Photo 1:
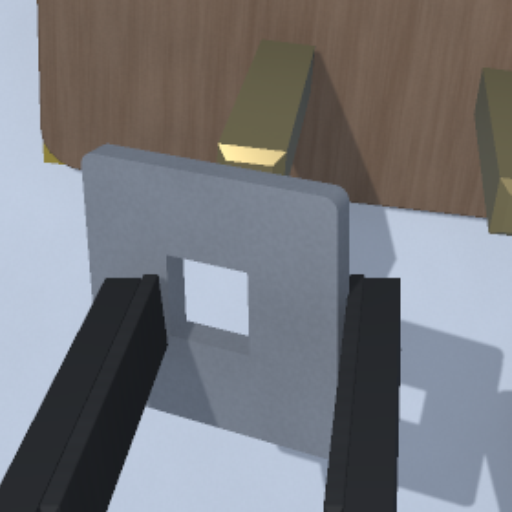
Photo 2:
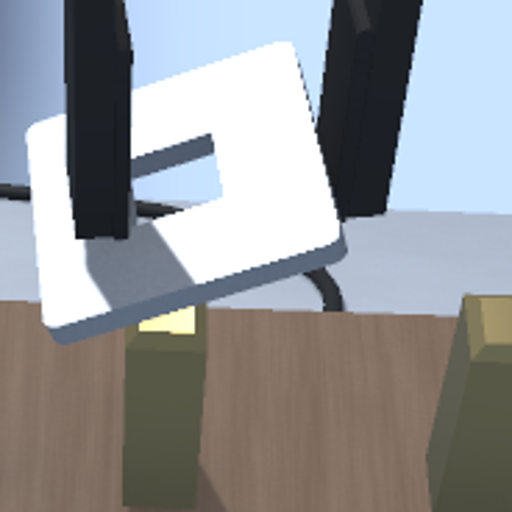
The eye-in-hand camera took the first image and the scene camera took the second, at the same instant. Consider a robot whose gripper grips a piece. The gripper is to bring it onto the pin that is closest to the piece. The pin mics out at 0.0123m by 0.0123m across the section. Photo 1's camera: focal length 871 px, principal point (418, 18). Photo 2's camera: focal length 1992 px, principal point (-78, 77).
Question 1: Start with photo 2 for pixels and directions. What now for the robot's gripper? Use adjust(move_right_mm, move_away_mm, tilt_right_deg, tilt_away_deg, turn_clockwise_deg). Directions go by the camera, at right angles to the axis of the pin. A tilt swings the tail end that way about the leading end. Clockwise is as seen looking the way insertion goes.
adjust(-1.4, 0.7, 20, -4, 8)
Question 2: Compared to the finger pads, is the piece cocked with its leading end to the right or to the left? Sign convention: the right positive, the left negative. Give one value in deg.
+19.4
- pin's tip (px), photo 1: (248, 182)
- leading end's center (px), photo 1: (223, 290)
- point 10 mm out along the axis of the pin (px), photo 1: (237, 215)
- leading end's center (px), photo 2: (181, 198)
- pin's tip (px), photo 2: (166, 309)
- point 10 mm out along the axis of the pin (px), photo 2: (168, 269)
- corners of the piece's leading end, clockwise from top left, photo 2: (35, 145), (298, 58), (351, 260), (55, 349)
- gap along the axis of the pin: 28 mm
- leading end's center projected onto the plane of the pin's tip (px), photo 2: (175, 313)
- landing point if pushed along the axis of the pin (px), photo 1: (255, 187)
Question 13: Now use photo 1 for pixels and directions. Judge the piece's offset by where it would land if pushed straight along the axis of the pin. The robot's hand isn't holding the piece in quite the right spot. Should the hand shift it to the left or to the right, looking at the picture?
It should shift it to the left.
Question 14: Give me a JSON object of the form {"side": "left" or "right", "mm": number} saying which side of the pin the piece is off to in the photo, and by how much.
{"side": "right", "mm": 1}
